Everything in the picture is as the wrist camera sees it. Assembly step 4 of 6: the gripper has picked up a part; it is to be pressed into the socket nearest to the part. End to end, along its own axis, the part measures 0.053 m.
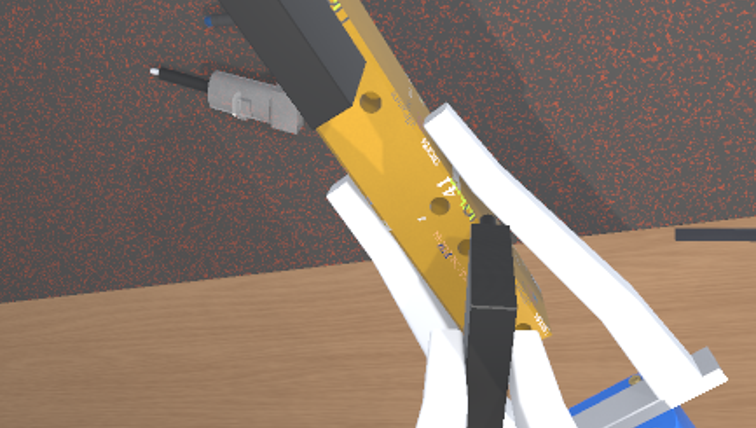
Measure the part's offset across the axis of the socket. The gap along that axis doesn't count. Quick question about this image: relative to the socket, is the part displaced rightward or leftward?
It's displaced leftward.

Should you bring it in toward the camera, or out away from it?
Out away from it

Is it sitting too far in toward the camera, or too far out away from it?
Too far in toward the camera

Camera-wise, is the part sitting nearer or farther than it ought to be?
nearer

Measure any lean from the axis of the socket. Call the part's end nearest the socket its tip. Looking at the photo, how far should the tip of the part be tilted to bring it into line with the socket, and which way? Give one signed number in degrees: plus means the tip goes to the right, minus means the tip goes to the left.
-3°

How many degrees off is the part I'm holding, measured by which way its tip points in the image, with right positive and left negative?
3°

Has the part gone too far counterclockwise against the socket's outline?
No

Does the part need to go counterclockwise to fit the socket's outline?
Yes

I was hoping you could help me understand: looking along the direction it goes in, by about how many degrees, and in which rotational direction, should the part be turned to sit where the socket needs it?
33° counterclockwise
